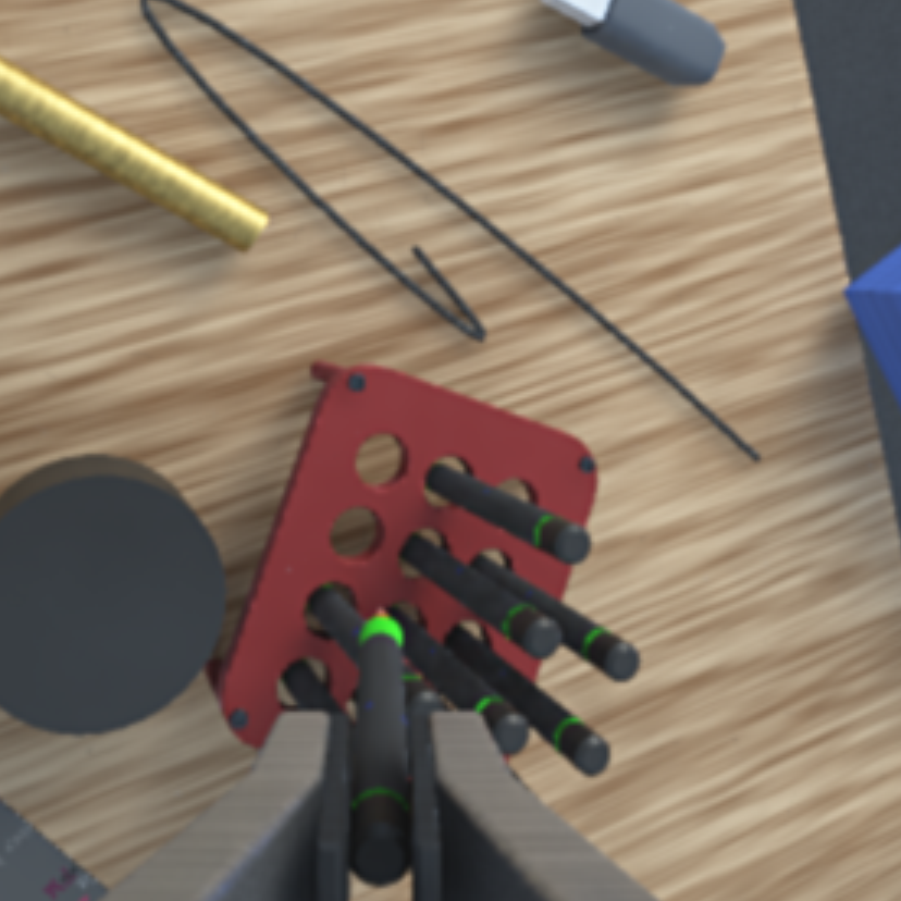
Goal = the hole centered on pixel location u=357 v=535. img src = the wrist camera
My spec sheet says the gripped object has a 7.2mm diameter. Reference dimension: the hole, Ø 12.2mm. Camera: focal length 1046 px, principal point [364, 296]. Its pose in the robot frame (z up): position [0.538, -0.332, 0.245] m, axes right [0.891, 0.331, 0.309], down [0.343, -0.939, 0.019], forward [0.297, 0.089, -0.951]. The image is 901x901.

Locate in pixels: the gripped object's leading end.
[381, 611]

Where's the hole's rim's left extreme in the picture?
[330, 538]

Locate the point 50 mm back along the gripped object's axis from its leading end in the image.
[380, 721]

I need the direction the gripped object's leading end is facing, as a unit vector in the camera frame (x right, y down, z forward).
[0.02, -0.01, 1.00]

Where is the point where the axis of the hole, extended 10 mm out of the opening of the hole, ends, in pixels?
[371, 547]

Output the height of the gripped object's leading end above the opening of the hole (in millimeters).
29.0 mm

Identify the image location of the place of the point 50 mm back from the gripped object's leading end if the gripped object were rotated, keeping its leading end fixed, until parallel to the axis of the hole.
[493, 717]

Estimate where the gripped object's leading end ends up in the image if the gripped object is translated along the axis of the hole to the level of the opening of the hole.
[337, 570]

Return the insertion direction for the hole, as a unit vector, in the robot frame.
[0.00, 0.00, -1.00]

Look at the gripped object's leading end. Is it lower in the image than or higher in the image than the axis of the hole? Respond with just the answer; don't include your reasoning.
Lower

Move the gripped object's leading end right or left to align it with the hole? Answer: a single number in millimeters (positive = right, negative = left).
4.4

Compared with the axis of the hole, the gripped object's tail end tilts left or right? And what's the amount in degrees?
Left, 19°

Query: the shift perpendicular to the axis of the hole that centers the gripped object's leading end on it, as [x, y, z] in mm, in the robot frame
[1.7, 8.2, 0.0]

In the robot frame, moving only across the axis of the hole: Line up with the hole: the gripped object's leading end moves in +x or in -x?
+x
